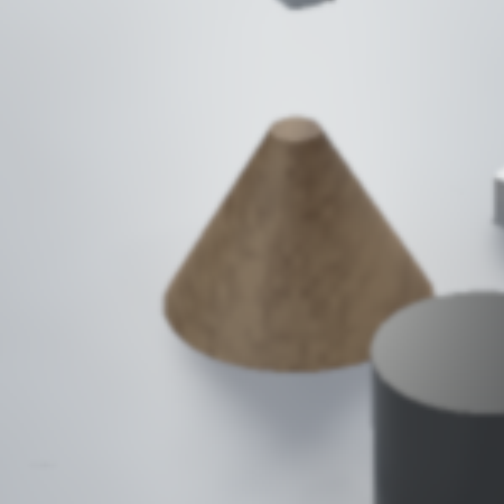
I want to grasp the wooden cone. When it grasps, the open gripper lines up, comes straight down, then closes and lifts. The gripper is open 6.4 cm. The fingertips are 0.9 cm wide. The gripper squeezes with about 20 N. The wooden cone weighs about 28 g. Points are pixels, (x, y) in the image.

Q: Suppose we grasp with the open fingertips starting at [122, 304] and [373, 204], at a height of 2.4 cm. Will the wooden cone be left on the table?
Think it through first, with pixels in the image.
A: Way in: a finger hits the wooden cone at [361, 183].
Answer: Yes.
